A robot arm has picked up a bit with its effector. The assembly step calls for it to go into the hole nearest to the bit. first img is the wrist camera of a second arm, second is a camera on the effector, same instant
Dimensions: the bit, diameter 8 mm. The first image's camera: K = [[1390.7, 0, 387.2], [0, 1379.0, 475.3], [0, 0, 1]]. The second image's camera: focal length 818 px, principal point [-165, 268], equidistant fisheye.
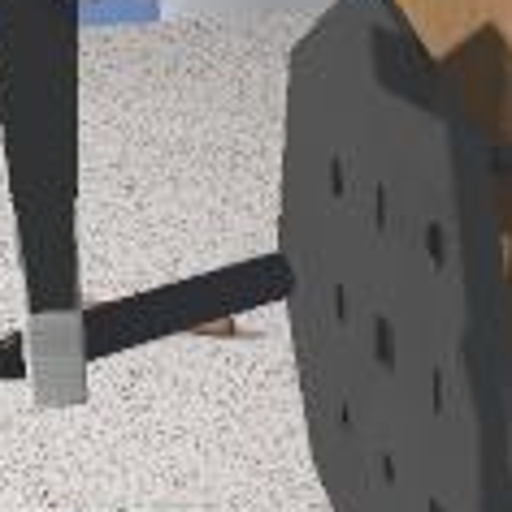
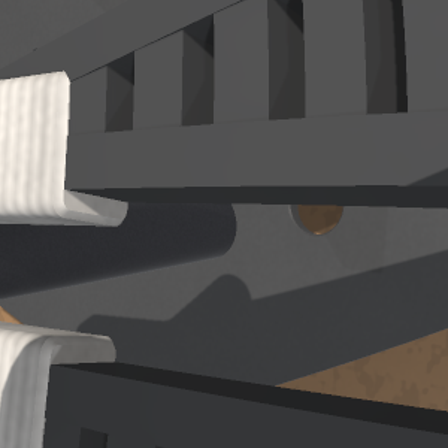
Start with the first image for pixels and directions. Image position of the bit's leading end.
[286, 273]

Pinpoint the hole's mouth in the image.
[435, 246]

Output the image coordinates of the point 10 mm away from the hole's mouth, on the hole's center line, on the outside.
[380, 254]

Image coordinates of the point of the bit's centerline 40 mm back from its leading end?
[49, 347]

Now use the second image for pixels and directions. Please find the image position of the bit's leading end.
[213, 222]

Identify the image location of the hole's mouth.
[315, 203]

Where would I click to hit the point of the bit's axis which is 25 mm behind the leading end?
[44, 248]

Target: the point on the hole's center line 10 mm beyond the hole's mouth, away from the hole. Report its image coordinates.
[284, 199]

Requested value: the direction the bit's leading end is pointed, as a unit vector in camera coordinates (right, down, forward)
[0.91, -0.13, 0.40]

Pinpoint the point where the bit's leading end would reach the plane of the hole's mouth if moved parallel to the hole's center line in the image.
[315, 230]

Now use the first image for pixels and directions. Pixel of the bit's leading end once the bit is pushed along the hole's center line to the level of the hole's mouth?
[443, 252]

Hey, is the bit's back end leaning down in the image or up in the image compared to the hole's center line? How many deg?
Down, 9.2°

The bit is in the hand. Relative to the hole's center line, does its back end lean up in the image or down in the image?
Down

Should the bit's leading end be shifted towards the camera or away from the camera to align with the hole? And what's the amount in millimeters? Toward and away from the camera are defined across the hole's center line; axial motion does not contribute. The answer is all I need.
Away, 3.5 mm

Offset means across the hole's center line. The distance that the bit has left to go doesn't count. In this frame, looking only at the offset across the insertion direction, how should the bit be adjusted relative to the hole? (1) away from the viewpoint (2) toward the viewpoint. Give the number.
1

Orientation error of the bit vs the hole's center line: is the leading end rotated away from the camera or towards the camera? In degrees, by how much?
Away, 5.3°

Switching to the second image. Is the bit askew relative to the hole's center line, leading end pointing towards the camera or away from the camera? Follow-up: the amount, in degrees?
Towards, 6.6°

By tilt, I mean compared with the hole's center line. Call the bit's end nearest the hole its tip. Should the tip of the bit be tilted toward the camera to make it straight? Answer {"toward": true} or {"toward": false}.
{"toward": false}

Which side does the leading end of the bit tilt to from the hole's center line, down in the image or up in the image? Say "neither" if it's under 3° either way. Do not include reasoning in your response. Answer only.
Up
